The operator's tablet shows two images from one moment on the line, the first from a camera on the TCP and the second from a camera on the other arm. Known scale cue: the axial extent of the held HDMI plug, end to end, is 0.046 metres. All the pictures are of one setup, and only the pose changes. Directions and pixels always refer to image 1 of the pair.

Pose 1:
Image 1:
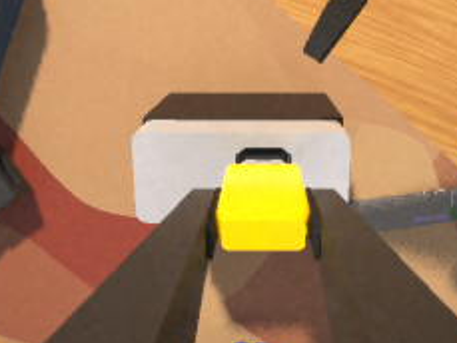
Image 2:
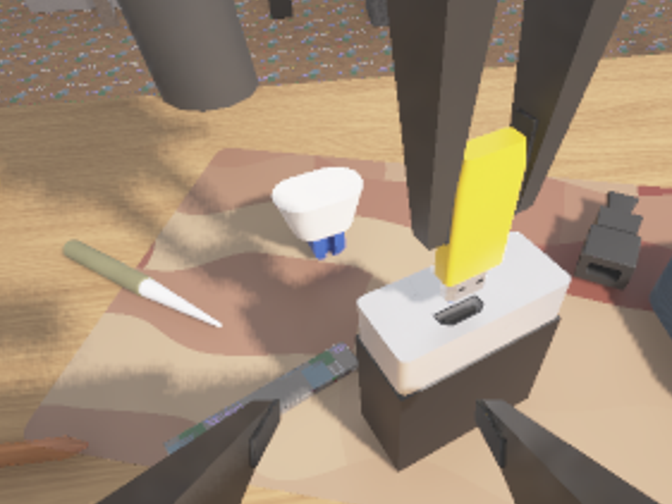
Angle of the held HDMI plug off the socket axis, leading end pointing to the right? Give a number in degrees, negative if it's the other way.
0

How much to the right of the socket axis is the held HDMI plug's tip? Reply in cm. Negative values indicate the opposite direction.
0.0

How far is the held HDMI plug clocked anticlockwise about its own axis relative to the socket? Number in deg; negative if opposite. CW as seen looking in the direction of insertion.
0

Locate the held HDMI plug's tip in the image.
[263, 167]

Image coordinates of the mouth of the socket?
[263, 158]

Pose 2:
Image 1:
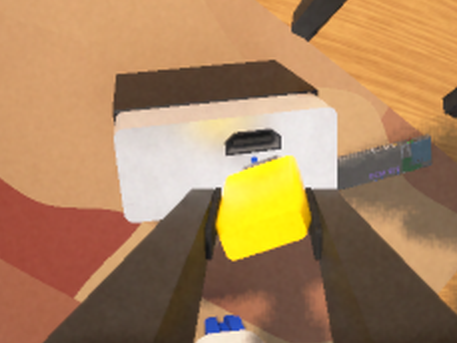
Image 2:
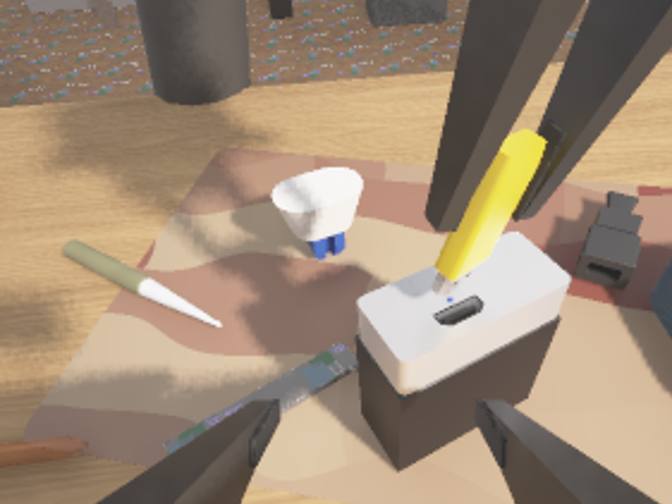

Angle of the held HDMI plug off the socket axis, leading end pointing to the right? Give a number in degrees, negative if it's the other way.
+13

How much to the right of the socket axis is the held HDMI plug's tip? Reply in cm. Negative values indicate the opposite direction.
+0.1

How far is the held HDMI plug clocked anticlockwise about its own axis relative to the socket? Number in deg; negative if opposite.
+17

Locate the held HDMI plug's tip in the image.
[263, 167]

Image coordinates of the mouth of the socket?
[253, 141]

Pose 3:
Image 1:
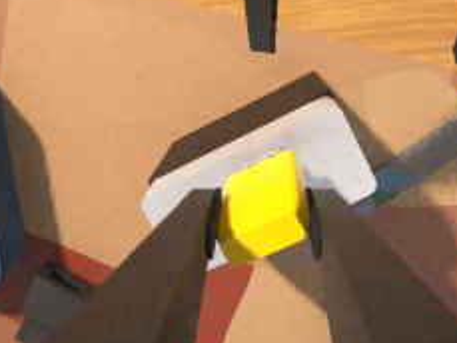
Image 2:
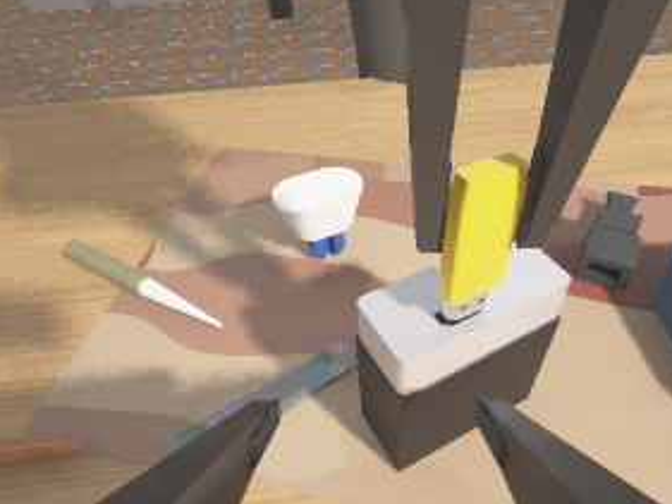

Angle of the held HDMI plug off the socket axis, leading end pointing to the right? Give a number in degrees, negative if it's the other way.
+1

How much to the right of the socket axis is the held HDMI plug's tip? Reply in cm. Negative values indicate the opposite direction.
-0.1

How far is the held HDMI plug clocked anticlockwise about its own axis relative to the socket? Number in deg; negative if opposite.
-1

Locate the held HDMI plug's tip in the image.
[265, 163]

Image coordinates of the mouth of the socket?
[268, 167]

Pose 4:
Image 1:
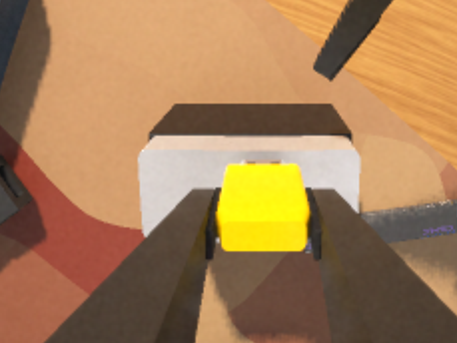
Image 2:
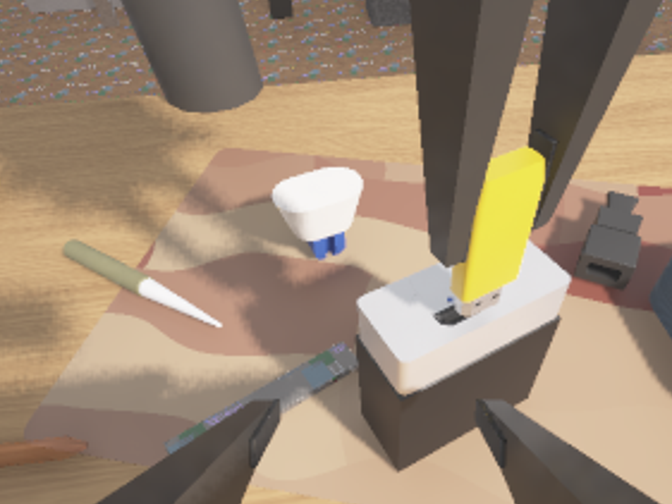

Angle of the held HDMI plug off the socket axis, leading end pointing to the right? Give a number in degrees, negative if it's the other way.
0

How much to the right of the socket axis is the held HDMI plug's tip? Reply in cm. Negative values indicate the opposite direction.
-0.2

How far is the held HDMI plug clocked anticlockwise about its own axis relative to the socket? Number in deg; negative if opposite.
0

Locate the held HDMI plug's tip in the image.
[262, 166]

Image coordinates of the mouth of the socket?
[272, 176]

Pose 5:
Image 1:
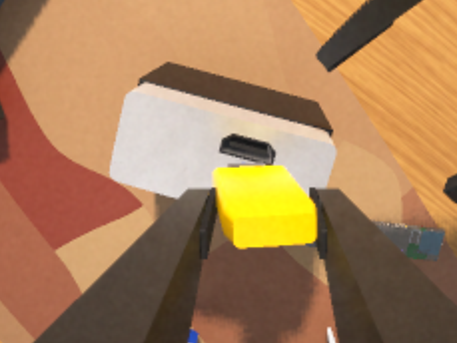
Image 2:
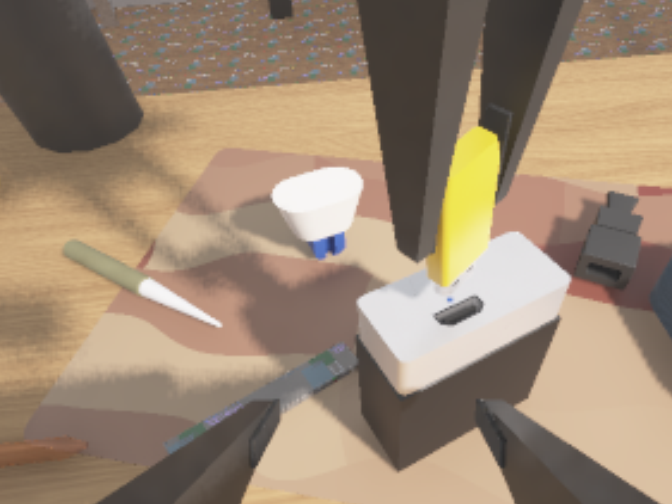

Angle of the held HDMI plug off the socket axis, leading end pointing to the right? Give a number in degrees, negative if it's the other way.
-9

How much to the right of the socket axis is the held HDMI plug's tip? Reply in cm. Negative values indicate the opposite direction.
0.0

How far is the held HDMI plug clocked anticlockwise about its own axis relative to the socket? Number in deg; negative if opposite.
+15

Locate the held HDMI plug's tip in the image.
[244, 171]

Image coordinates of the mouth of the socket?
[248, 148]
